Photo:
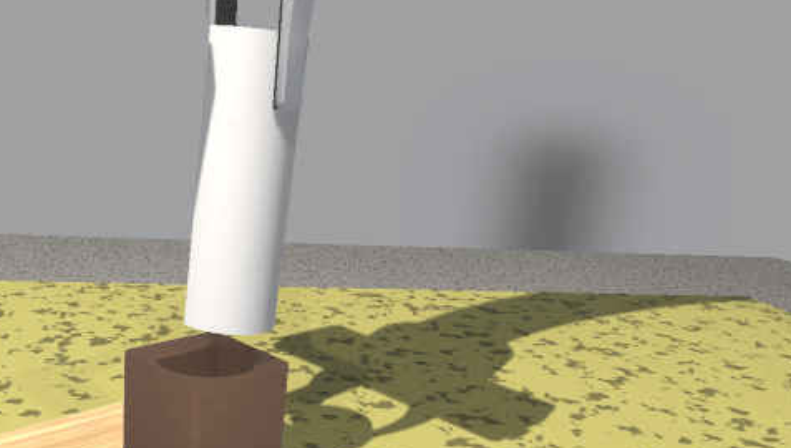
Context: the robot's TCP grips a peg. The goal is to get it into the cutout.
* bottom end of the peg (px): (225, 319)
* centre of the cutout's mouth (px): (206, 357)
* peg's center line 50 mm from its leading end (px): (242, 157)
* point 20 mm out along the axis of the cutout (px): (209, 294)
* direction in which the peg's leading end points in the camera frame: [-0.10, 0.96, 0.27]
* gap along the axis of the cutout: 10.6 mm
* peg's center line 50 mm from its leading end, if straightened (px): (235, 156)
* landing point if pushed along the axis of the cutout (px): (224, 352)
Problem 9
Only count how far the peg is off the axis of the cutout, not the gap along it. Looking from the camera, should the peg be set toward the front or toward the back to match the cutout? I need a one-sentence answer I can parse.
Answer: It should be set toward the front.
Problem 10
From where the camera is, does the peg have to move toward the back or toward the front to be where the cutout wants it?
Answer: front
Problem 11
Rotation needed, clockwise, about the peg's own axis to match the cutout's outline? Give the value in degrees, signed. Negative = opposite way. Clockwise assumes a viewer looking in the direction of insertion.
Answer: 28
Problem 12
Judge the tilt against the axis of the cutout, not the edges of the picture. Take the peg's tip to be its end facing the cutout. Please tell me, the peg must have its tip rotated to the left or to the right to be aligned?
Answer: To the right.
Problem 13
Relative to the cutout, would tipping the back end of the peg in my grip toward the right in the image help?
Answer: No
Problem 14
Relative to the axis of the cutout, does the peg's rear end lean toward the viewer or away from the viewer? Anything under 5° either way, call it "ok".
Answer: ok
